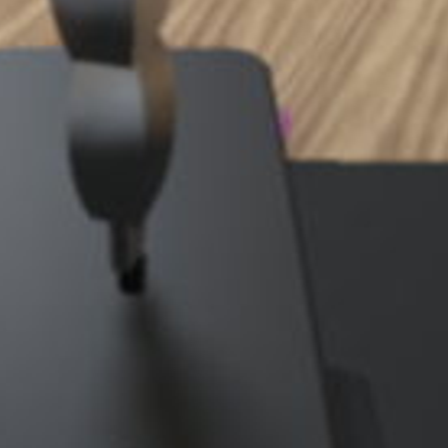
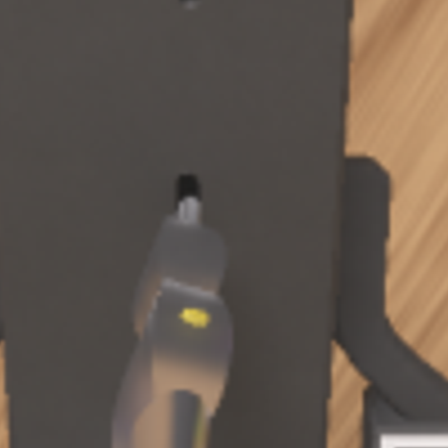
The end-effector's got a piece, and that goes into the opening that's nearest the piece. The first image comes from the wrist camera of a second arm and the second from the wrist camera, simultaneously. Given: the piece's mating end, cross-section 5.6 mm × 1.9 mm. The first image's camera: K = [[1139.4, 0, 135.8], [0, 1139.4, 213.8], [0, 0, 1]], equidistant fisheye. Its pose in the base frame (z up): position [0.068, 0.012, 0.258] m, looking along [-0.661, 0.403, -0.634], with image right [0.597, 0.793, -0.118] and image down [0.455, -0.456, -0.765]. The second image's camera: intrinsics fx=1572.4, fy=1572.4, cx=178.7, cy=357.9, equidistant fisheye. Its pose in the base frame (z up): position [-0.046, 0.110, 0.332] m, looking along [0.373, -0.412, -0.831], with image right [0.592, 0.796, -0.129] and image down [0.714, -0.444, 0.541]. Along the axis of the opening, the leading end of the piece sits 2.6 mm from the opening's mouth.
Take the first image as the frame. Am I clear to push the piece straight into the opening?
No. Turn the piece 19° counterclockwise, as seen from its back end. Move the piece 1 mm to the far side. Then push it straight in.
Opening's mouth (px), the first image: (132, 271)
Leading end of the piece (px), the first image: (128, 254)
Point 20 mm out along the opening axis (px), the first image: (131, 78)
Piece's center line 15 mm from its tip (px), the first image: (122, 109)
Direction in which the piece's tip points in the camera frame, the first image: [0.03, 0.79, 0.61]
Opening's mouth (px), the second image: (187, 202)
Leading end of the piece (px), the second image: (183, 220)
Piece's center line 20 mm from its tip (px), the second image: (176, 316)
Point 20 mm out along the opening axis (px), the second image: (186, 294)
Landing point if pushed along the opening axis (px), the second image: (183, 209)
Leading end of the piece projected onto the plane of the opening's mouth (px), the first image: (128, 277)
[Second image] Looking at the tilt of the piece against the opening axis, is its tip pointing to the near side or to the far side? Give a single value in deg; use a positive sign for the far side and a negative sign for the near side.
0
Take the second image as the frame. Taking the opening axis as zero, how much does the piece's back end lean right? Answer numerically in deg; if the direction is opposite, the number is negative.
-1
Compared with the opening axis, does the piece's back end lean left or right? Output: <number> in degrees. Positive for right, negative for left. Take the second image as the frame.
-1
